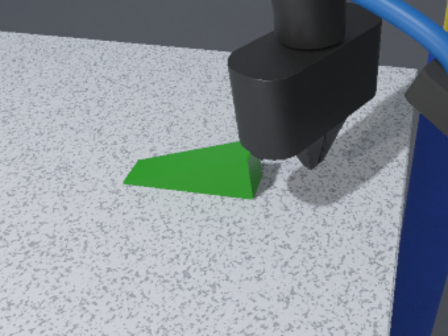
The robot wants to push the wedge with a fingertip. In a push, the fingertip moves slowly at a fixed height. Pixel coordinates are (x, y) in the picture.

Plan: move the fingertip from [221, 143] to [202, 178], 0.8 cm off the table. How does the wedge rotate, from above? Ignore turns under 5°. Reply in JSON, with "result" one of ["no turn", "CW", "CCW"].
{"result": "CCW"}
